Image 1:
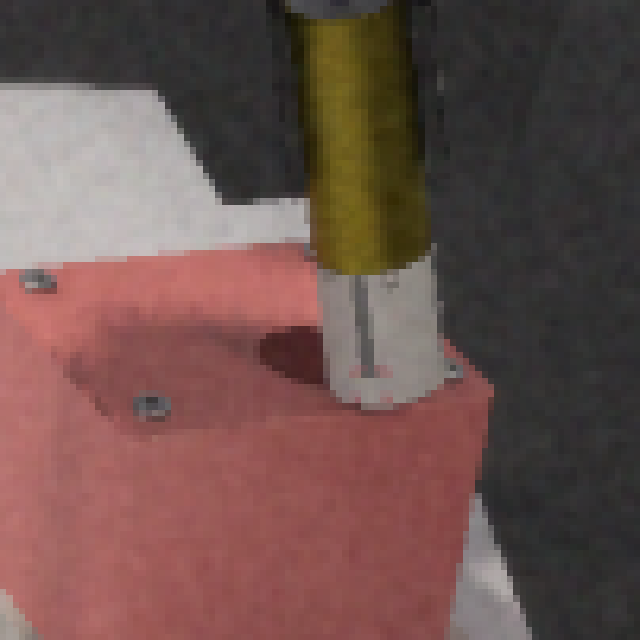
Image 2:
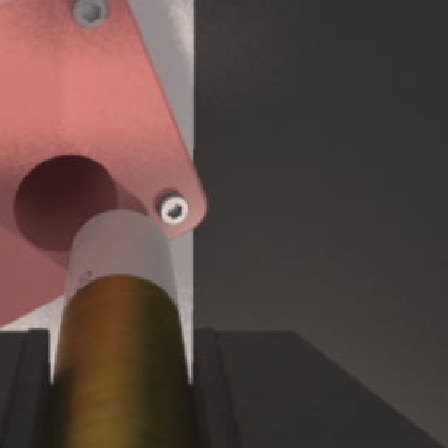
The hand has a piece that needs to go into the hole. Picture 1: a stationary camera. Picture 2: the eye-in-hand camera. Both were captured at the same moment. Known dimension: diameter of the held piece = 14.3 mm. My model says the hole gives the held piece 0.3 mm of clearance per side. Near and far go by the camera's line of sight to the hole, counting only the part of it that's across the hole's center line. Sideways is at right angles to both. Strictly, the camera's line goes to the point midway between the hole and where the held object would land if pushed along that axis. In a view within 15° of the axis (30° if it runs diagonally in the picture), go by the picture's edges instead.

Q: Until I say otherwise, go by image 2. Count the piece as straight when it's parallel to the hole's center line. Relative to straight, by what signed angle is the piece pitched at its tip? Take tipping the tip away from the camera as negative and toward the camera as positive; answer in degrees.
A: -7°
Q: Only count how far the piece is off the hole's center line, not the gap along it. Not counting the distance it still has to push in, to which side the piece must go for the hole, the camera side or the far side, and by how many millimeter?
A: To the camera side, 10.2 mm.
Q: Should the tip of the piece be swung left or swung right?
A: It should be swung left.
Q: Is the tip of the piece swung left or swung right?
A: It's swung right.
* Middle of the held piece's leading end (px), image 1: x=387, y=380
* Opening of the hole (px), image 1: x=316, y=356
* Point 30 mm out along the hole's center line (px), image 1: x=354, y=133
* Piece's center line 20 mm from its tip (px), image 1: x=370, y=229
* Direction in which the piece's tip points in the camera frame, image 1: [0.13, 0.90, 0.41]
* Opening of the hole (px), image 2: x=66, y=203
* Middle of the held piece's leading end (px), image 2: x=121, y=254
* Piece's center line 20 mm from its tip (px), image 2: x=121, y=342
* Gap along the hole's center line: 1.8 mm
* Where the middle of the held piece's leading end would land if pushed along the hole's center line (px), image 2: x=118, y=248
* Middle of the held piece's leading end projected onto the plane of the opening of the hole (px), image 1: x=385, y=393
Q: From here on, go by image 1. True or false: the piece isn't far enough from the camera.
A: True
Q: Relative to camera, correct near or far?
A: Far
